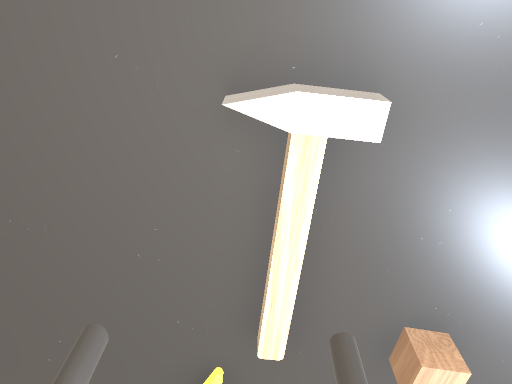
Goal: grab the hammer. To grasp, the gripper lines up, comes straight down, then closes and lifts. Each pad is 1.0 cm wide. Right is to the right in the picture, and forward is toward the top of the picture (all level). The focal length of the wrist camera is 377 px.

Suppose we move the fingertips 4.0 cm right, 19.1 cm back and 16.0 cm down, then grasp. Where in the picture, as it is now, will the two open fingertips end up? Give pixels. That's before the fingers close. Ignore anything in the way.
(246, 351) and (326, 353)

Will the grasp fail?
Yes
